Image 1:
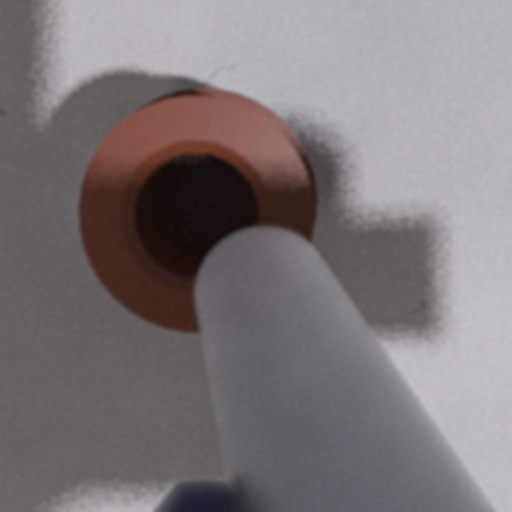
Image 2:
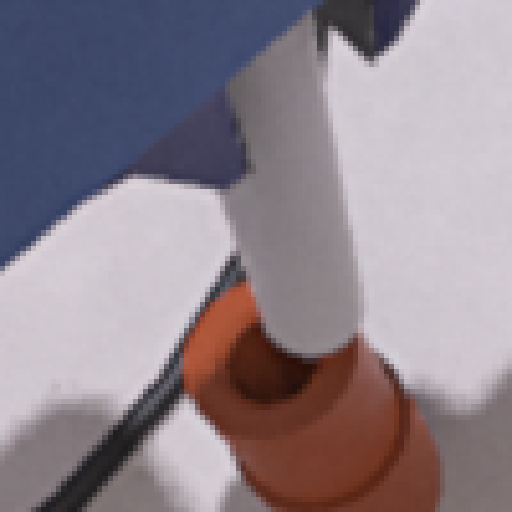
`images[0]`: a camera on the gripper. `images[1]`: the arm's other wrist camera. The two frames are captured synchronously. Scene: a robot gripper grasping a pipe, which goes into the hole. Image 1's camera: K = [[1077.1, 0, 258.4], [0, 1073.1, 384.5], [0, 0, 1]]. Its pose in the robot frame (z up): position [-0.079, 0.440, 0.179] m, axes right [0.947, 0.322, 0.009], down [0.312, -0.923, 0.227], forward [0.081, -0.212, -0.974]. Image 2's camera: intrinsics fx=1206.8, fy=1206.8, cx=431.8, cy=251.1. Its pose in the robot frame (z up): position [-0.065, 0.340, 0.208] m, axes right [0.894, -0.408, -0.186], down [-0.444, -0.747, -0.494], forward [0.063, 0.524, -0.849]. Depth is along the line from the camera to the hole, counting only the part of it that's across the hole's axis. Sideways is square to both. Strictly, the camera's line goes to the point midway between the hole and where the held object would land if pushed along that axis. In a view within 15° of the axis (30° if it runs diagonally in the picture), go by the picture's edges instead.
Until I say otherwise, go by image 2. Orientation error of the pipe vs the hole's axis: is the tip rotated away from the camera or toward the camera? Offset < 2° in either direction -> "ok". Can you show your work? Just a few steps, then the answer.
Tip at [314, 307]
50 mm back along its center line: [252, 82]
If it were straight, that would be at [178, 78]
The difference has a component of 37.7 px toward the camera
At about 7.55 px/mm, that's 37.7 / 7.55 = 5.0 mm
Its rear end leans asin(5.0 / 50) = 6° that way, so its tip points away from the camera
Answer: Away
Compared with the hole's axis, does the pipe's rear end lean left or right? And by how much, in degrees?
Right, 7°
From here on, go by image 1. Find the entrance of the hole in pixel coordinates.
[196, 217]
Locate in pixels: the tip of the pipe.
[263, 293]
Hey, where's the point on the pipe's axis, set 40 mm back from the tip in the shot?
[325, 447]
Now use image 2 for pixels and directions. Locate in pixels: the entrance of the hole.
[270, 353]
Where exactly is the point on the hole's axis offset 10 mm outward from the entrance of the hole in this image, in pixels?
[248, 323]
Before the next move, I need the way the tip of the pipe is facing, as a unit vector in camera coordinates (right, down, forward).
[0.04, 0.48, 0.88]
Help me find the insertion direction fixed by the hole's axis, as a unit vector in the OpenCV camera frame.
[0.19, 0.49, 0.85]
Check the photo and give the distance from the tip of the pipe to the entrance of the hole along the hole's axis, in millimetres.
12.7 mm
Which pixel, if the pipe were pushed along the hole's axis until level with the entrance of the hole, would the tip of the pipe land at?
[337, 347]
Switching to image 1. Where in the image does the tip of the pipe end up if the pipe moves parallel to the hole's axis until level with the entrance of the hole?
[261, 277]
